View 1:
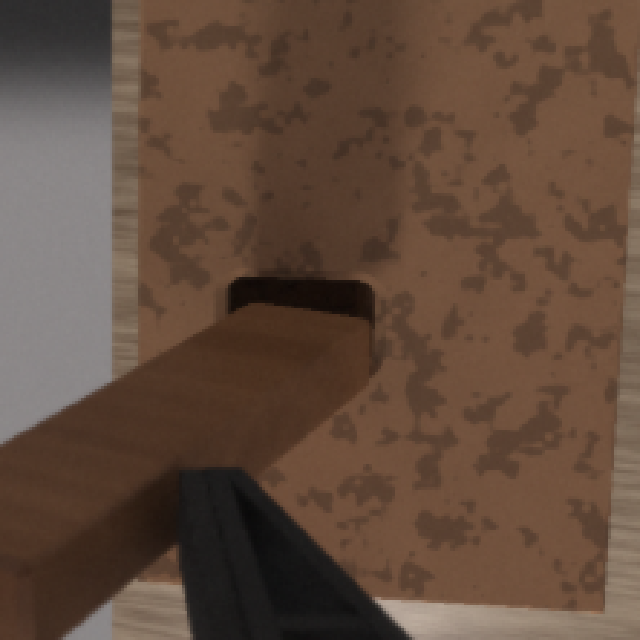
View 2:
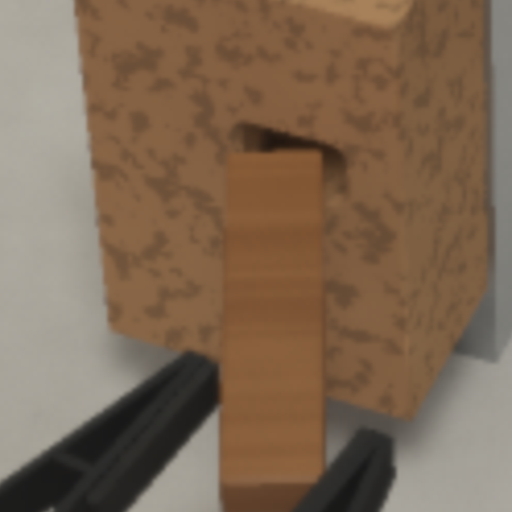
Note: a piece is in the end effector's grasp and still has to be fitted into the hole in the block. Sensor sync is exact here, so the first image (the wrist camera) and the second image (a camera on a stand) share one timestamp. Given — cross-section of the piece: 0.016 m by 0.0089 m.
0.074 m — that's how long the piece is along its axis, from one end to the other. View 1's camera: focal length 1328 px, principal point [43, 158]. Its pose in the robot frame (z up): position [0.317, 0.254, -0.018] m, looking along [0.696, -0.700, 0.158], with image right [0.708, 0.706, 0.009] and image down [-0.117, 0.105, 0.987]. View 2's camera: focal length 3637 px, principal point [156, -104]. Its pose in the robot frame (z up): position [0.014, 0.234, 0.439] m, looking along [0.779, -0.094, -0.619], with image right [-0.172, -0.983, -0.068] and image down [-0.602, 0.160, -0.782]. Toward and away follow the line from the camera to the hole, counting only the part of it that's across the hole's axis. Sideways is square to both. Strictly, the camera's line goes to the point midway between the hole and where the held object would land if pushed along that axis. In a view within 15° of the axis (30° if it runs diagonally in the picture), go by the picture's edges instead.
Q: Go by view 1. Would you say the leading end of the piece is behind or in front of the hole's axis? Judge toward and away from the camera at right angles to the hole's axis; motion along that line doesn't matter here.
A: behind
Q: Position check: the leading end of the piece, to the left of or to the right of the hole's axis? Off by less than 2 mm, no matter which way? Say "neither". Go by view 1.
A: neither
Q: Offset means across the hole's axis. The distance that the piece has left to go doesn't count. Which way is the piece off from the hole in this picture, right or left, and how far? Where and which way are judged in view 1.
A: Right, 1.0 mm
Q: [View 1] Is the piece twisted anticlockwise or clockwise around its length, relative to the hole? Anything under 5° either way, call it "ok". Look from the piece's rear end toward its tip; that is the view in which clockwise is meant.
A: ok
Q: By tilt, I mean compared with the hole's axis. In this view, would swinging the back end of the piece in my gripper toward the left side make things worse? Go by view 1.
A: Yes
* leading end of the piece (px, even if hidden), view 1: [309, 342]
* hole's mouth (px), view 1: [299, 324]
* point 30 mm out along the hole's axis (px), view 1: [307, 405]
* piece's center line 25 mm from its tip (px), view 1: [220, 404]
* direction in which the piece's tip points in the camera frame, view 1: [0.55, -0.15, 0.82]
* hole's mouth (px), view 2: [289, 164]
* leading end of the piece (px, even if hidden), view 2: [275, 168]
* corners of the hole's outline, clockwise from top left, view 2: [237, 125], [339, 153], [341, 203], [241, 175]
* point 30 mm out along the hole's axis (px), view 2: [212, 282]
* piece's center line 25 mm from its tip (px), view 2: [274, 273]
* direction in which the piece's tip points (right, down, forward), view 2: [0.03, -0.61, 0.79]
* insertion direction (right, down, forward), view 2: [0.43, -0.58, 0.69]
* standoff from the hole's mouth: 3.1 mm
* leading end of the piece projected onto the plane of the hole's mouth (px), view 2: [282, 156]
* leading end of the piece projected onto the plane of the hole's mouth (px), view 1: [308, 335]
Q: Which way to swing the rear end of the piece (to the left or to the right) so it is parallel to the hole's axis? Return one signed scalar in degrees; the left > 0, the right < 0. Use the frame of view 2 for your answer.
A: 21
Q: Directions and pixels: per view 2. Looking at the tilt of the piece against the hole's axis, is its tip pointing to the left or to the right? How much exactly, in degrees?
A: 21° left
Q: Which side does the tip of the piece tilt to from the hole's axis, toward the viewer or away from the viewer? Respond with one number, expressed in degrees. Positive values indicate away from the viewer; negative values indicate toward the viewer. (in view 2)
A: 12
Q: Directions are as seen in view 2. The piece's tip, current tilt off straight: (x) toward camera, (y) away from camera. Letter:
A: y
